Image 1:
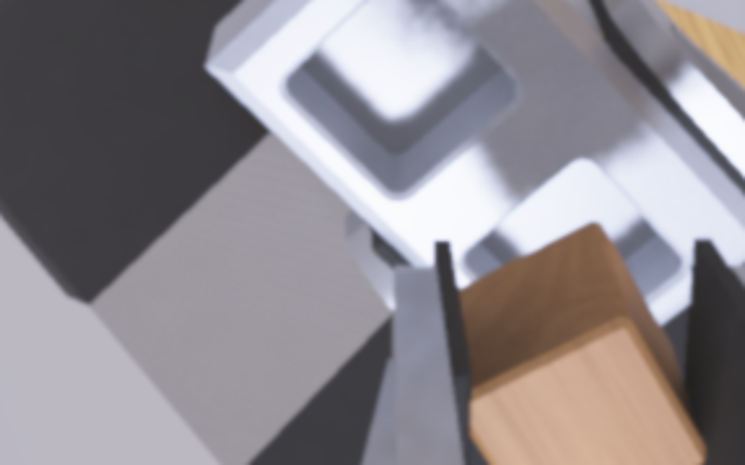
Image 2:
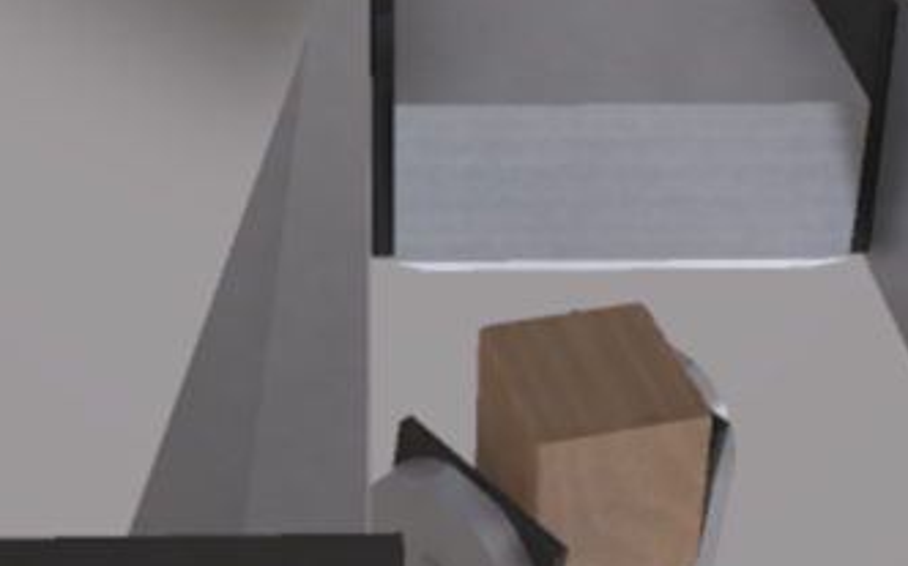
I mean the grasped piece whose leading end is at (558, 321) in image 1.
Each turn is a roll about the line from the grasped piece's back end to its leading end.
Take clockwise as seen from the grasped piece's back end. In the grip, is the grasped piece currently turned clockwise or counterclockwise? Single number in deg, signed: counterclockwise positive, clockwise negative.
30
